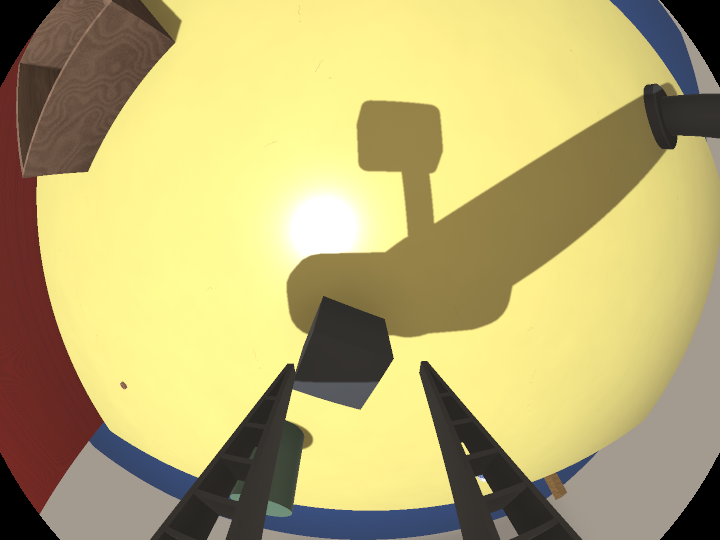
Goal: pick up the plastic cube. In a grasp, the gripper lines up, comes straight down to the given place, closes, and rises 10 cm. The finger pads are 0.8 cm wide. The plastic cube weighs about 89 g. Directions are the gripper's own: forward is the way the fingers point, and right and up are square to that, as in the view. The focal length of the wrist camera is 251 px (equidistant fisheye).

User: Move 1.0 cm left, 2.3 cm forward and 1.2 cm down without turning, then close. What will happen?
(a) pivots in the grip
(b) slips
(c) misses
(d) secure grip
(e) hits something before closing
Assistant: d
